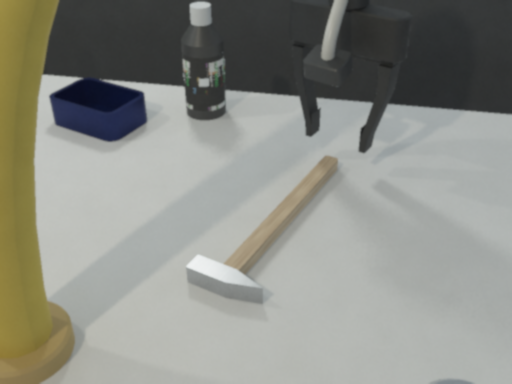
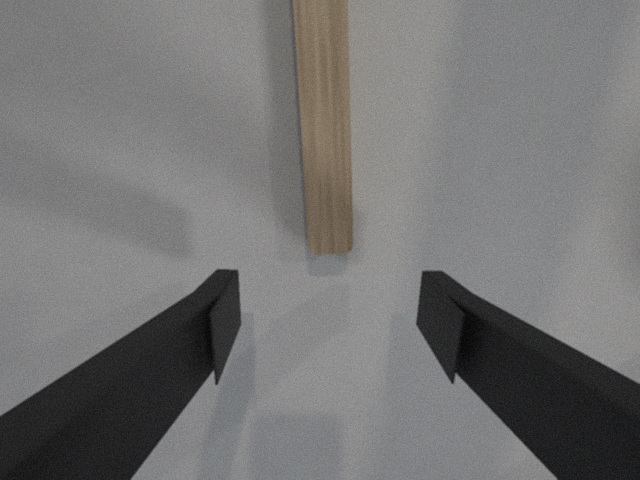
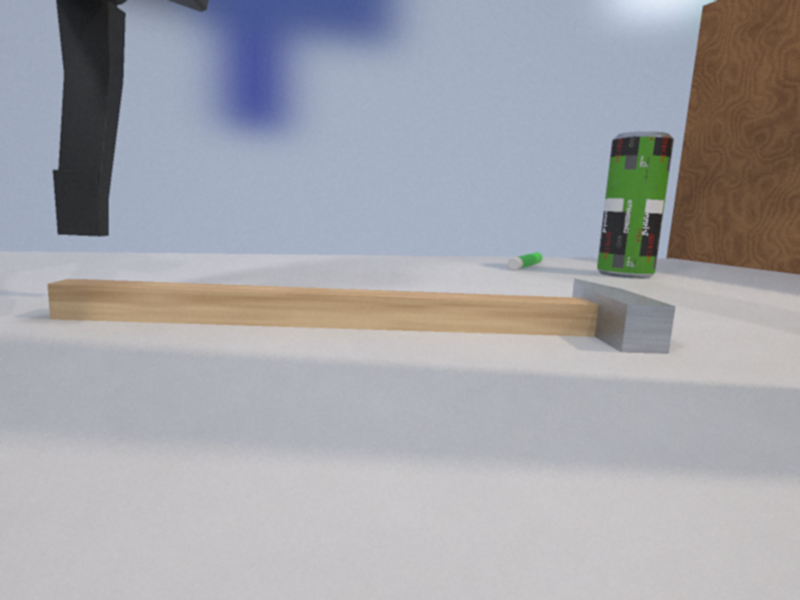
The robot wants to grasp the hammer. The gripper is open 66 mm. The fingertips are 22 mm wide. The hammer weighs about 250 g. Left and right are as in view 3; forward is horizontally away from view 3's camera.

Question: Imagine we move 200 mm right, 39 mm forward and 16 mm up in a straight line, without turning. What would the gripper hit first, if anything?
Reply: Nothing
